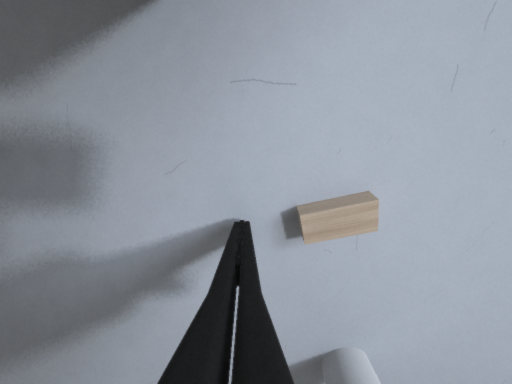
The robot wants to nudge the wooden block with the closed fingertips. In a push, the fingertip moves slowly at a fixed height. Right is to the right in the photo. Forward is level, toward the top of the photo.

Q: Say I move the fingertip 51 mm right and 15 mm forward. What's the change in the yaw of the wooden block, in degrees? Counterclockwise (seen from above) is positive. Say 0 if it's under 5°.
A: -17
